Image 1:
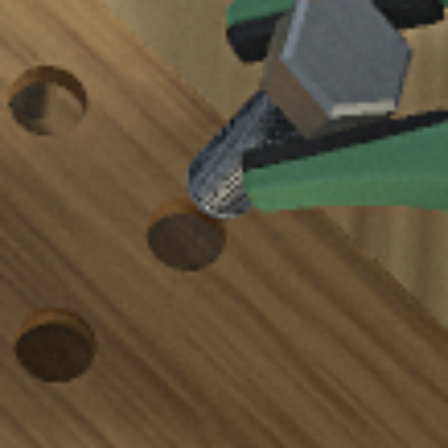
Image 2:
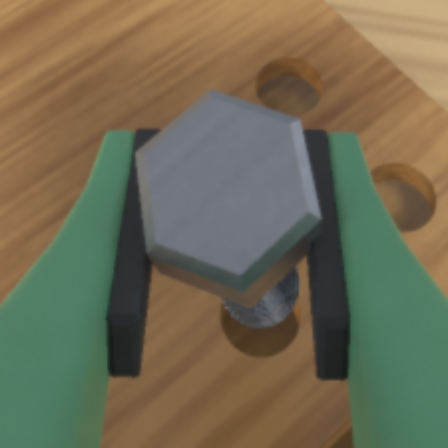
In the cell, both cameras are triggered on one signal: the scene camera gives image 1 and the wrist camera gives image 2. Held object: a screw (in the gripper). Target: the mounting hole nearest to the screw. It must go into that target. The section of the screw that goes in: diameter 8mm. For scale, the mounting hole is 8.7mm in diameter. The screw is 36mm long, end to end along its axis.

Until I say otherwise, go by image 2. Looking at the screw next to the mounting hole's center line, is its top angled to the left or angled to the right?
Left
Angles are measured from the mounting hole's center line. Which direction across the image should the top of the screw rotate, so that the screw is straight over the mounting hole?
Right
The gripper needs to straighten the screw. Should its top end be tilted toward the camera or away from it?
away
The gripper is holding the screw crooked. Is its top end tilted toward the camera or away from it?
toward
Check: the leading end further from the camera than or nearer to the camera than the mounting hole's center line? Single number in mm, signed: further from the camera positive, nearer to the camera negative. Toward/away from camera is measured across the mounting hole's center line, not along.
-2
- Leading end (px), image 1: (220, 185)
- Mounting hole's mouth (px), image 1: (186, 234)
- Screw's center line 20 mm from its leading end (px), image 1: (291, 112)
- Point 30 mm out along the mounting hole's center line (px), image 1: (216, 102)
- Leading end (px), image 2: (260, 284)
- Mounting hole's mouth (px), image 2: (260, 314)
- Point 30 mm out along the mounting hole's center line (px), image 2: (265, 163)
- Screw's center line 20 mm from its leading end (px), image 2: (243, 235)
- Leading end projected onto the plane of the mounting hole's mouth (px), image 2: (258, 337)
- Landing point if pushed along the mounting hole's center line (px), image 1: (208, 235)
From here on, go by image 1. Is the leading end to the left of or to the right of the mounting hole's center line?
Right
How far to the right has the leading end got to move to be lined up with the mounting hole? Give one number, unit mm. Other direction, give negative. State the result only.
-2
